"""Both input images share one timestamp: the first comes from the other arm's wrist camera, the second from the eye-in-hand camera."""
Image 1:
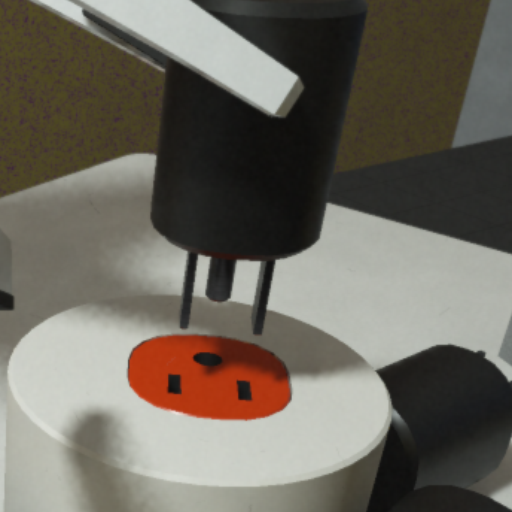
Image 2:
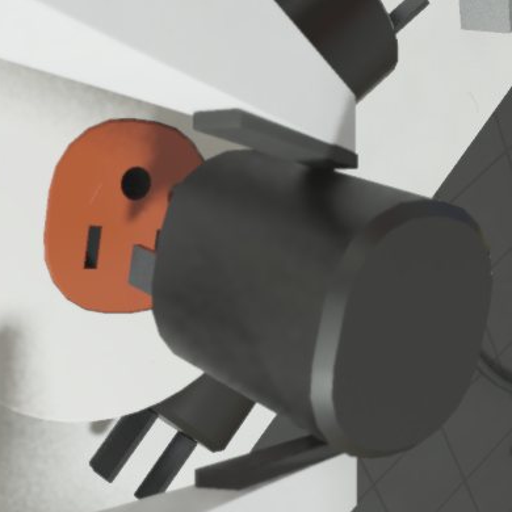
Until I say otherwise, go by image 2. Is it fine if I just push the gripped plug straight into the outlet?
Yes. It's lined up and straight, so slide it straight in.
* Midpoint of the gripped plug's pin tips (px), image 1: [218, 311]
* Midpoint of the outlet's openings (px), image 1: [208, 373]
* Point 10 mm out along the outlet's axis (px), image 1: [215, 325]
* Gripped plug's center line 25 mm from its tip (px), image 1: [239, 177]
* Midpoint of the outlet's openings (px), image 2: [131, 218]
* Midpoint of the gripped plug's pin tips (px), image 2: [173, 233]
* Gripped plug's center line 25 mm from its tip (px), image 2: [267, 273]
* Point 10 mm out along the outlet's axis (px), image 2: [162, 230]
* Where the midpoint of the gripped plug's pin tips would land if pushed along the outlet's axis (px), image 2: [132, 217]
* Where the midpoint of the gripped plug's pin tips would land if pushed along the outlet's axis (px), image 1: [209, 373]
